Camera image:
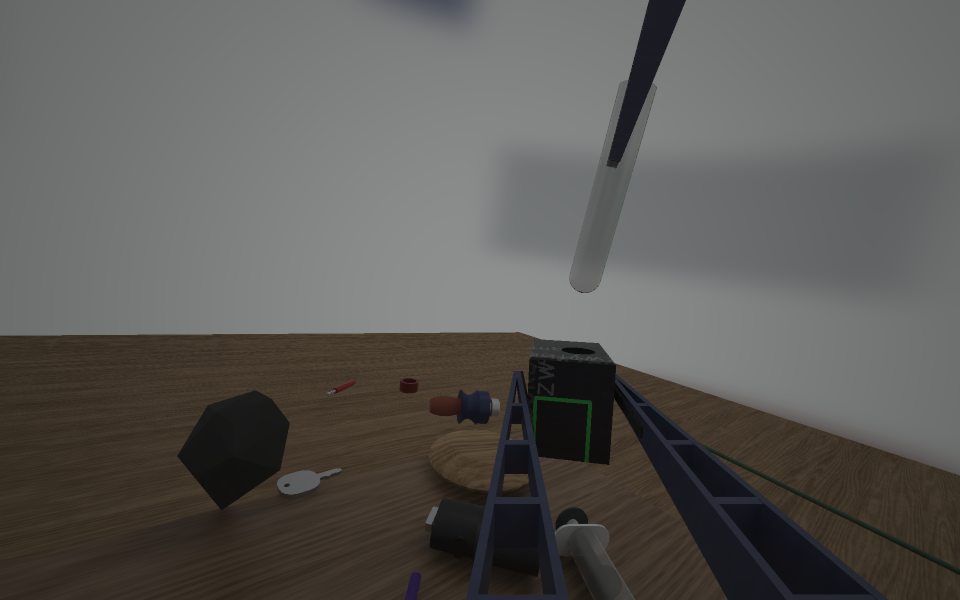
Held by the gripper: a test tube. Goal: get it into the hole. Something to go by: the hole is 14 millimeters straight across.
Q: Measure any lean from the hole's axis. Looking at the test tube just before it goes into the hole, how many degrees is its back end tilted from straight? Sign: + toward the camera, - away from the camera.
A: +10°
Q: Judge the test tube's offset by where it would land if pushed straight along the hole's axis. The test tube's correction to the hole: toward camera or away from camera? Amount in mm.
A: Toward camera, 6 mm.
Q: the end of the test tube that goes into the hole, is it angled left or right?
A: left
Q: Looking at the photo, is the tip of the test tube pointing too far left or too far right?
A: It's pointing too far left.
